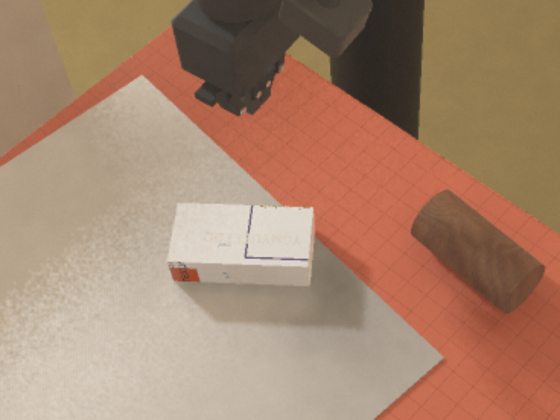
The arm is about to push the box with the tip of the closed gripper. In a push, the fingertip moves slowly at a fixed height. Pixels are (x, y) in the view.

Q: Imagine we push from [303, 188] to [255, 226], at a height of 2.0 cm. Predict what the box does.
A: It slides, and turns clockwise by about 25° (seen from above).
